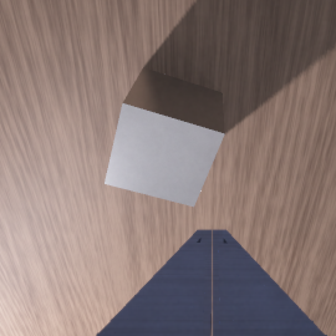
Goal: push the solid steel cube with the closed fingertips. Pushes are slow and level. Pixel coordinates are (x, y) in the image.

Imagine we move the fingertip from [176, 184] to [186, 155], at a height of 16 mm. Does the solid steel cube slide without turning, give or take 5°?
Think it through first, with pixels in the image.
In the image, it goes mostly up.
The center of mass is at [167, 134]. Projected to the push's height, it's at [170, 124].
The push's line passes right of the center of mass.
Pushing up, right of the center of mass, turns it counterclockwise.
Answer: No
